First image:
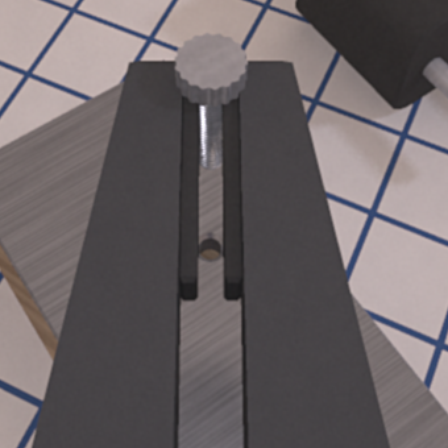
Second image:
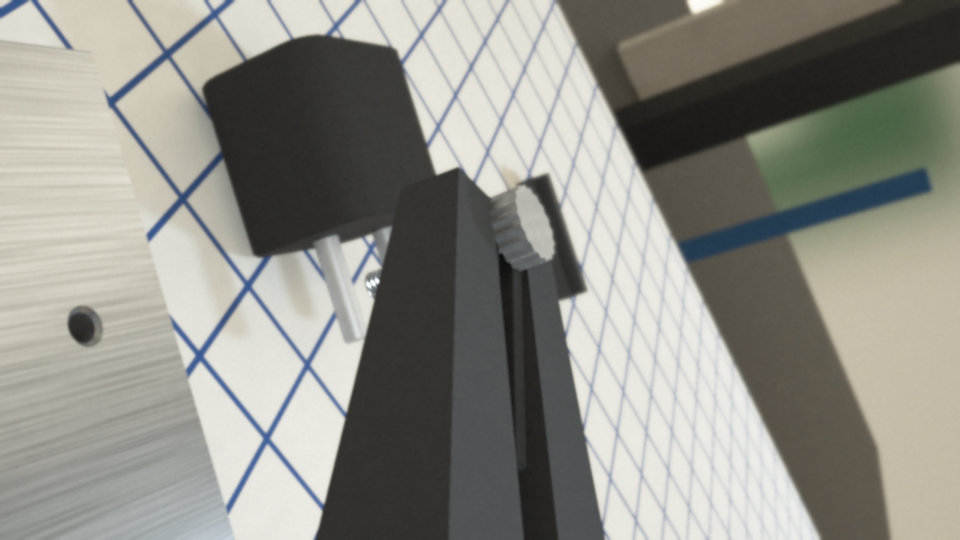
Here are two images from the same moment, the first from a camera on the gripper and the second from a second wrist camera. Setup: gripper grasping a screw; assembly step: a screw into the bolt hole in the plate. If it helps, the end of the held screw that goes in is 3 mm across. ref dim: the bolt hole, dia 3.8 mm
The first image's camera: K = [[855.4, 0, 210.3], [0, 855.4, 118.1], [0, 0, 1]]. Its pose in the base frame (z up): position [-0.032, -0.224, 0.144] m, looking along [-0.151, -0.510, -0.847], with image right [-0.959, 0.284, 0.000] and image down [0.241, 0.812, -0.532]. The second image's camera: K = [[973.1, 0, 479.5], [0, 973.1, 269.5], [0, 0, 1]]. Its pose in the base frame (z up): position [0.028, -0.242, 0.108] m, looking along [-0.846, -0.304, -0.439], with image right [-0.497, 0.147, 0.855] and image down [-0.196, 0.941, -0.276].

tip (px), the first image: (210, 159)
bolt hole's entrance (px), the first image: (210, 247)
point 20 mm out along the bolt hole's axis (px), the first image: (209, 190)
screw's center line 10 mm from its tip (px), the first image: (210, 107)
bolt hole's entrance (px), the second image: (85, 326)
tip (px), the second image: (373, 287)
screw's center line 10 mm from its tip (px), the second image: (461, 251)
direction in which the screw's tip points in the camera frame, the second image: [-0.86, 0.33, 0.40]
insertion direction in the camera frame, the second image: [-0.86, 0.28, 0.44]
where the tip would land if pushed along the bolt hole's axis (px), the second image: (71, 387)
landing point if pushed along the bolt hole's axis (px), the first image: (210, 294)
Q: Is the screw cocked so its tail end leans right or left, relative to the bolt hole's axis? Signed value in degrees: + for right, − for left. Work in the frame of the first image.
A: +0.2
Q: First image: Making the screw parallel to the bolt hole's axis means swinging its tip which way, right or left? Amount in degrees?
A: right, 0.2°
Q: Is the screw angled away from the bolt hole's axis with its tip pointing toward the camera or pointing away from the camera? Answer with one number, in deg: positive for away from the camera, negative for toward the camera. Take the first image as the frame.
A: -3.8
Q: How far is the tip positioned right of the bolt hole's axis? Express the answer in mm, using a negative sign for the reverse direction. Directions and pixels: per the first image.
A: +0.1
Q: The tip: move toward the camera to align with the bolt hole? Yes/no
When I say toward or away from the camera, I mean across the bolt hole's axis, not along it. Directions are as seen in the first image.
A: no
